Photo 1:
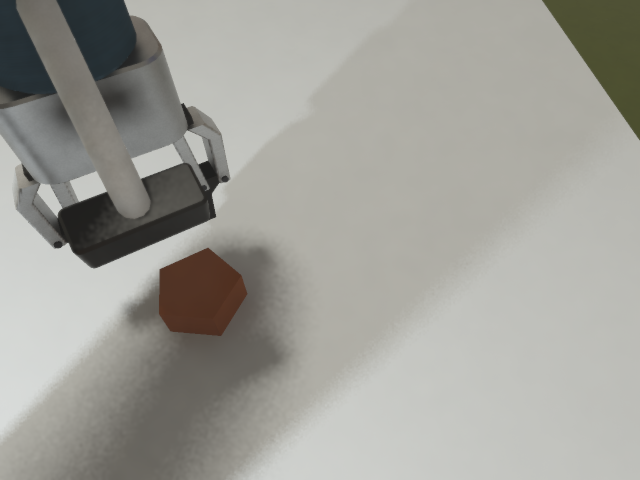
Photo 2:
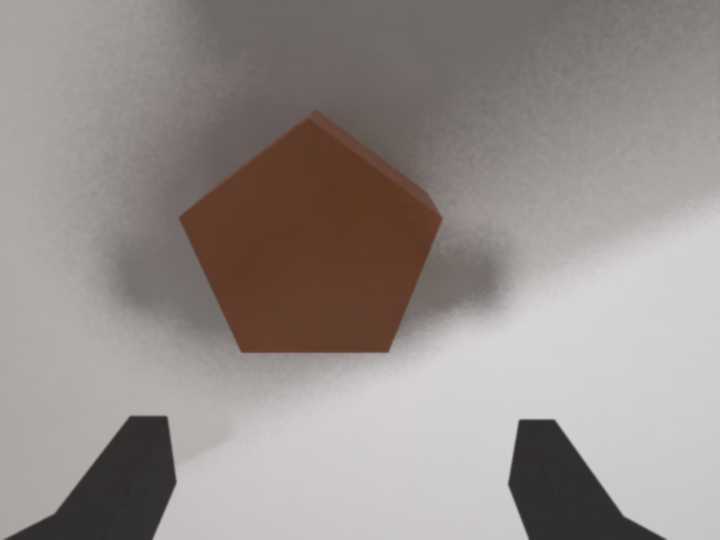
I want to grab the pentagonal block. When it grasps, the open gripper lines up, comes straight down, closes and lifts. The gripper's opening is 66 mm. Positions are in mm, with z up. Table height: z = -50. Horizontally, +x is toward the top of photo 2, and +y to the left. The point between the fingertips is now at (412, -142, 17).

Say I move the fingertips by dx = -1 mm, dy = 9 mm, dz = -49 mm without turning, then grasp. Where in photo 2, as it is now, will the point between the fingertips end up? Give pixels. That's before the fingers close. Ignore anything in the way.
(313, 336)

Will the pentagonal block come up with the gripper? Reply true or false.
true
